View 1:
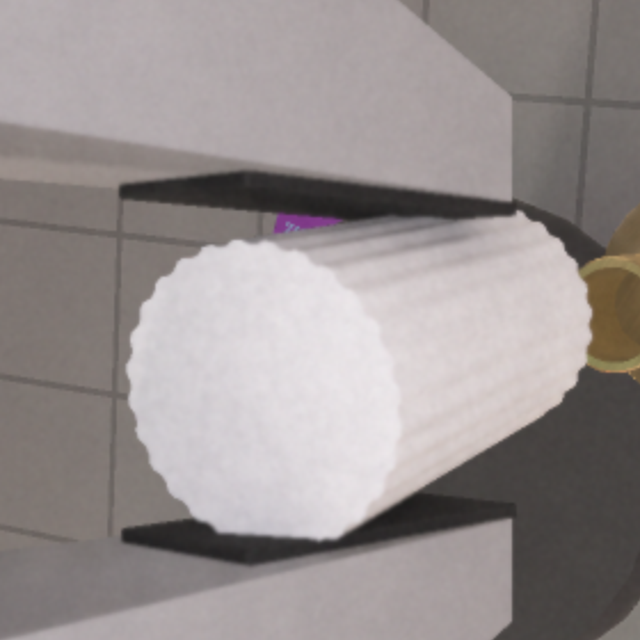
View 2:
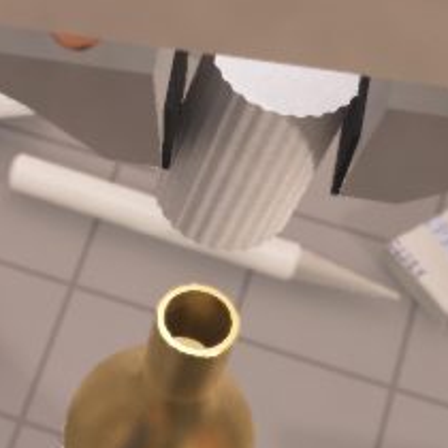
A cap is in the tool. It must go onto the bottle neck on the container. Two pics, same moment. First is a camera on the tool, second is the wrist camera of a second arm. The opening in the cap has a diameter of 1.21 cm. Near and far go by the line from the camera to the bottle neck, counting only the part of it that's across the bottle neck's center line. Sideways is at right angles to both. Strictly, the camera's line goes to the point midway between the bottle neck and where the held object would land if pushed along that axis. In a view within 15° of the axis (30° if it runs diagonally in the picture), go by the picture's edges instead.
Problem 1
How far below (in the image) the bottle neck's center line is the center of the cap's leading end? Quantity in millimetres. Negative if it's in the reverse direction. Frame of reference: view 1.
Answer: -1.8
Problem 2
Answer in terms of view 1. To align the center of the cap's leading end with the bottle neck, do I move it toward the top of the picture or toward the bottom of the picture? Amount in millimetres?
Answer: Down, 1.8 mm
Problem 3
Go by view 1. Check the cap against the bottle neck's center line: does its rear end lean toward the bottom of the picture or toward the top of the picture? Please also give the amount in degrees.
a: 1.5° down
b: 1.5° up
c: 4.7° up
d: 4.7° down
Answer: d
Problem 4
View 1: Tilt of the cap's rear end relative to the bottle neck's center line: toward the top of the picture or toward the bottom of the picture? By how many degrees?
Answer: Down, 4.7°
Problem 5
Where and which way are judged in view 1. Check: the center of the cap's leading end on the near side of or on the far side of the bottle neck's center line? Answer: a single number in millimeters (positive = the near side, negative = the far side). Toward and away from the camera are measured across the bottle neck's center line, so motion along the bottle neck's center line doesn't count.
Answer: 1.1
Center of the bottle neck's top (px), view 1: [612, 315]
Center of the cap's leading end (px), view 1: [485, 317]
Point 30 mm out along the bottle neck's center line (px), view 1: [479, 343]
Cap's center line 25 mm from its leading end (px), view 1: [294, 386]
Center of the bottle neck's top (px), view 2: [197, 319]
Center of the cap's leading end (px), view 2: [222, 191]
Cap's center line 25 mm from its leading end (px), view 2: [281, 69]
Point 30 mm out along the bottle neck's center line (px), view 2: [237, 201]
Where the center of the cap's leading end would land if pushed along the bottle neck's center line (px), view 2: [184, 311]
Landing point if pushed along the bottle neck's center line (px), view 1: [619, 294]
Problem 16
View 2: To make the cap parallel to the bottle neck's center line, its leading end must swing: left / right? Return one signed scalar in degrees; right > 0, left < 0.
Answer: 4.7
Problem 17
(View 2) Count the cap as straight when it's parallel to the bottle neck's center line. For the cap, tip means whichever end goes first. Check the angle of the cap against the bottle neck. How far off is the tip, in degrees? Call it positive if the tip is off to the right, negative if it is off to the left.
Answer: -4.7°
